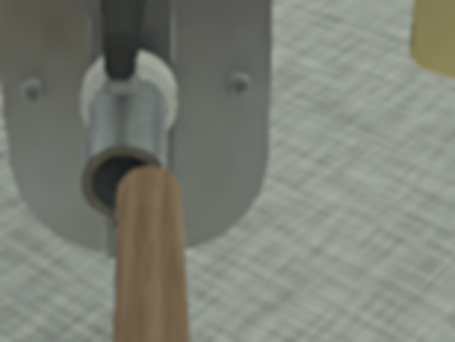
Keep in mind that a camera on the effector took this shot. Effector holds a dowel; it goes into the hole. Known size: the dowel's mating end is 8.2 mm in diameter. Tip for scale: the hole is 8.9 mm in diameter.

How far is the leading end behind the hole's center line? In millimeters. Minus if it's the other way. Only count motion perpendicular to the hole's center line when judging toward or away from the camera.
-3

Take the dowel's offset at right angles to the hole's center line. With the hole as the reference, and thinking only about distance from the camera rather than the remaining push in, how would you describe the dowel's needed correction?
Further from the camera
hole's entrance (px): [124, 183]
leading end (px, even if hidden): [149, 192]
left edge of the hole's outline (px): [90, 182]
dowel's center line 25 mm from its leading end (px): [151, 309]
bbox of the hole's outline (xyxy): [90, 154, 157, 211]
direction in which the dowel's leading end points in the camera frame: [-0.02, -0.61, 0.79]
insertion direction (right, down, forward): [-0.01, -0.61, 0.79]
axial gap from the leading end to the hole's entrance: 7 mm
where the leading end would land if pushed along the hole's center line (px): [149, 167]
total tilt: 0.9°
